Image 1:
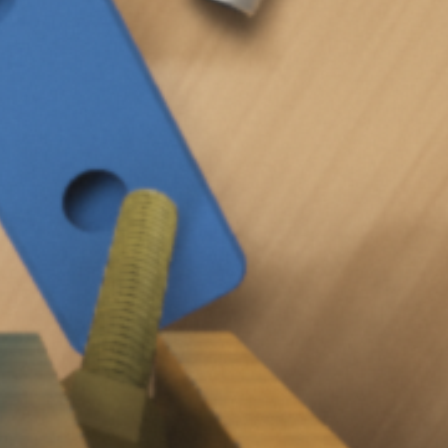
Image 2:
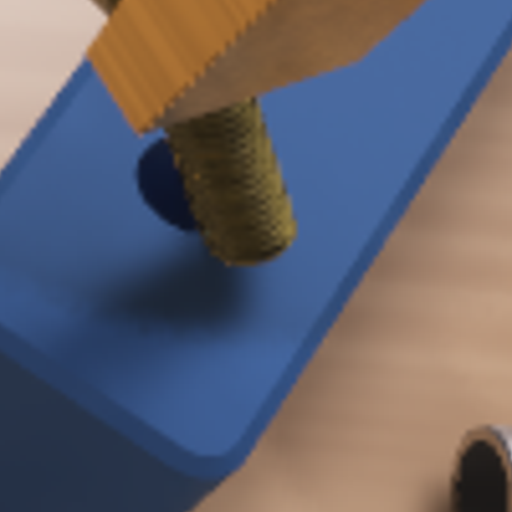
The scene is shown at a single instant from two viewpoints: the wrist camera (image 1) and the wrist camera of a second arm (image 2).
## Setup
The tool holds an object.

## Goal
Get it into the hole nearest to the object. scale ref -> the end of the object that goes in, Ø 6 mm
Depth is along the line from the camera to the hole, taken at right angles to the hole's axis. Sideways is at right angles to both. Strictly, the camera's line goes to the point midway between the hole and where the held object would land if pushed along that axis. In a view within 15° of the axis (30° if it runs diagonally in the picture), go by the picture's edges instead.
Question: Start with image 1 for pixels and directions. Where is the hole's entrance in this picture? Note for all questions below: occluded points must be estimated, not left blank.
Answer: [95, 200]
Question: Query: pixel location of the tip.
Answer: [149, 209]
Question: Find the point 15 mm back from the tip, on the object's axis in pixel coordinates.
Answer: [128, 310]
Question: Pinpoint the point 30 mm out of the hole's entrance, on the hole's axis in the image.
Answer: [215, 351]
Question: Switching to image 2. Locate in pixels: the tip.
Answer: [249, 233]
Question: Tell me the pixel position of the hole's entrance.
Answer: [192, 184]
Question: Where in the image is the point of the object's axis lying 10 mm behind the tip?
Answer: [218, 138]
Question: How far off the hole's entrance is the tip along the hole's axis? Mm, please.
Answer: 2.6 mm
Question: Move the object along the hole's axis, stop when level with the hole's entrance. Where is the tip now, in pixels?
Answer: [235, 249]
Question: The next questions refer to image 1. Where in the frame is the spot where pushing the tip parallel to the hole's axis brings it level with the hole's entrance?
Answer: [141, 200]
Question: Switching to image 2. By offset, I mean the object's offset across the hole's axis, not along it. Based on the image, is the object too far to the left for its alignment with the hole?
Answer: No
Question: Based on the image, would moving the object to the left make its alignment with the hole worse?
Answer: No
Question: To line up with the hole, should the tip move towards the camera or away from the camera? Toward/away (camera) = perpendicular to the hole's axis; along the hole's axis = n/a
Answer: away
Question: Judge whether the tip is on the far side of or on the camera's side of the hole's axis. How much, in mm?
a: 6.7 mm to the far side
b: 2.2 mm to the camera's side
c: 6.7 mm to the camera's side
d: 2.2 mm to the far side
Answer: b
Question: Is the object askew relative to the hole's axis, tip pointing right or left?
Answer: right
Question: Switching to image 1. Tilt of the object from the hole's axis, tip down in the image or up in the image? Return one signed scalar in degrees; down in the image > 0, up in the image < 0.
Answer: -19
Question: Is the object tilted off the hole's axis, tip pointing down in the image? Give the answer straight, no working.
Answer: no
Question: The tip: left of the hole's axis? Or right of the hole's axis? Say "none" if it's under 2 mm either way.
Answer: right
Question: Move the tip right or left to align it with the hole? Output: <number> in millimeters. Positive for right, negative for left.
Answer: -5.2
